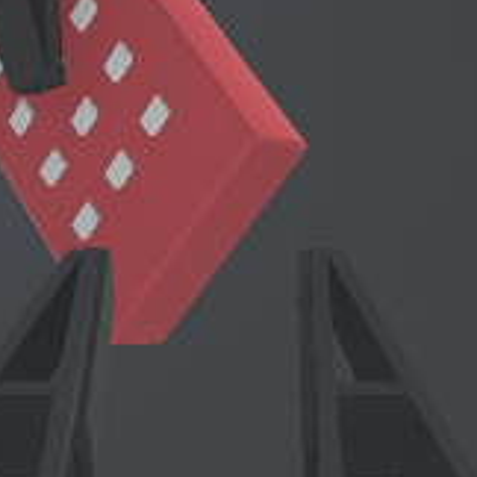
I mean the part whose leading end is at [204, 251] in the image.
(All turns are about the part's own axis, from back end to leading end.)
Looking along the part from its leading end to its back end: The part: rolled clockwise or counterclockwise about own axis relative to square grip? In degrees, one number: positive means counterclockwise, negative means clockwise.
-5.3
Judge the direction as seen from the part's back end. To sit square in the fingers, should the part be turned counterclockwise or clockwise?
clockwise
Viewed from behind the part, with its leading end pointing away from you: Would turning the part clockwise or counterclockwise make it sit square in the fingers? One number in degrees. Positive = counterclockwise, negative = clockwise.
-5.3
